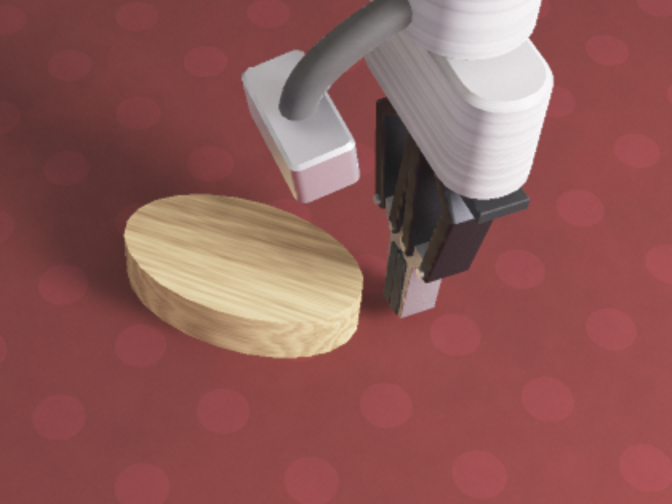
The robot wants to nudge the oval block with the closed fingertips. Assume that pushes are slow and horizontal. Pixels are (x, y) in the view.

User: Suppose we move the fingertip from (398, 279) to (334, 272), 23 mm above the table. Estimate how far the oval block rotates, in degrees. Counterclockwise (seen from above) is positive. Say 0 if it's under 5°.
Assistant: 0
